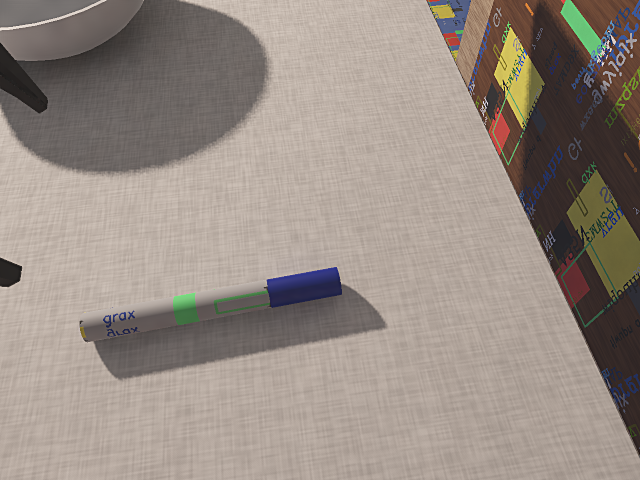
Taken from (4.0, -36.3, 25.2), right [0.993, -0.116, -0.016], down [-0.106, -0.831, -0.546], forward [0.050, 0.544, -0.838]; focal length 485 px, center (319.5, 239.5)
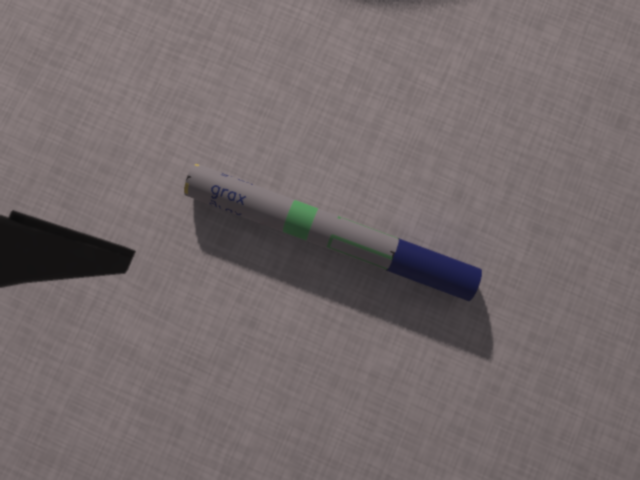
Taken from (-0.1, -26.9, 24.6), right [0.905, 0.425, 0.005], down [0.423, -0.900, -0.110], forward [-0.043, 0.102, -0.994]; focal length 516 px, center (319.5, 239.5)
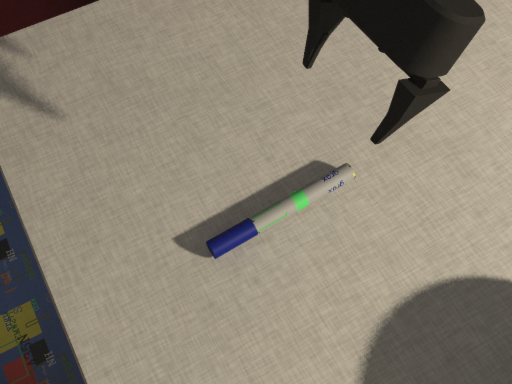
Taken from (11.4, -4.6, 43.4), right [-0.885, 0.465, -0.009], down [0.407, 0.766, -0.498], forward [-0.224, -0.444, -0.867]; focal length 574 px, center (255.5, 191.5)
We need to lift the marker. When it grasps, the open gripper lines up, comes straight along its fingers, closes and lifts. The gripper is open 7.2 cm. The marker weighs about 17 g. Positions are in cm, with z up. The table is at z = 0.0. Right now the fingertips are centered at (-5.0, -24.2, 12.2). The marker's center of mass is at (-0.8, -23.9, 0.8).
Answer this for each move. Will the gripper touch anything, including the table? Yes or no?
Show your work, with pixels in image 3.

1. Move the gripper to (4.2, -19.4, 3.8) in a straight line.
Path of the gripper's tip: (338, 102) to (254, 264)
Height above the table: 12.2 cm to 3.8 cm
Nothing is in the way.
Answer: No
